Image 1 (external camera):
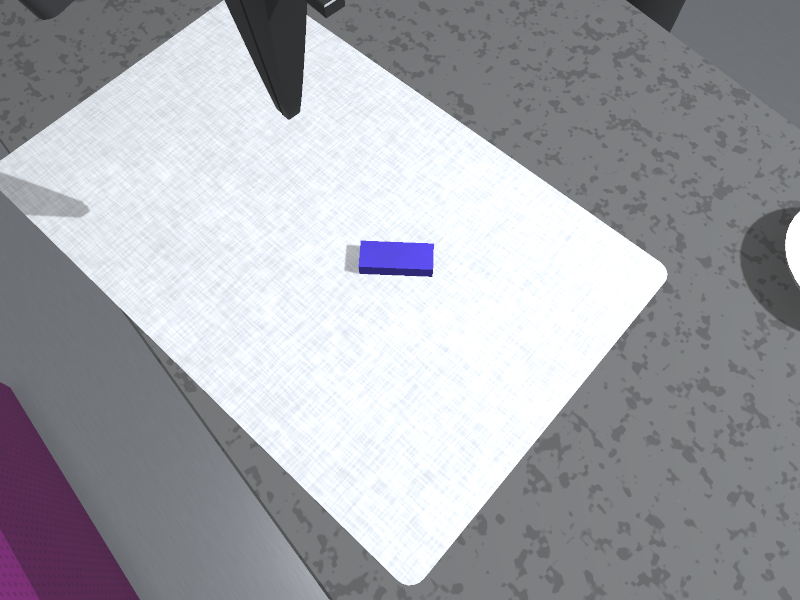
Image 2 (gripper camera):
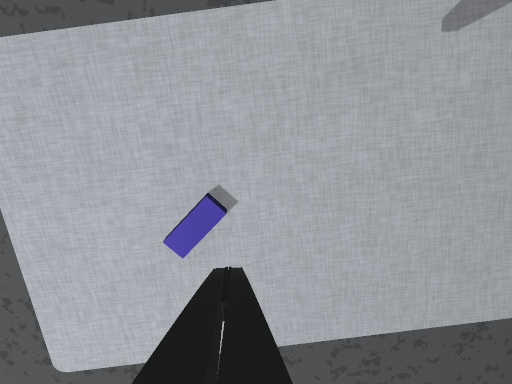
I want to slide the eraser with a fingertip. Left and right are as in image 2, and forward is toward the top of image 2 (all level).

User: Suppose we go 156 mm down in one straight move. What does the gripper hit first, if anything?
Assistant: Nothing
